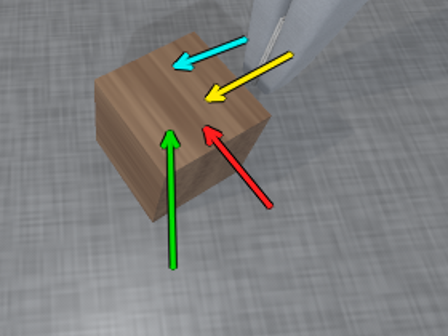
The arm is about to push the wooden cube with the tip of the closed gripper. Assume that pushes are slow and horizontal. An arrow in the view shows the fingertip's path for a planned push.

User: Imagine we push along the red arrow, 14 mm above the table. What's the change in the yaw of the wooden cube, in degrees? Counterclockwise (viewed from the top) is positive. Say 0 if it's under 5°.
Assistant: 34
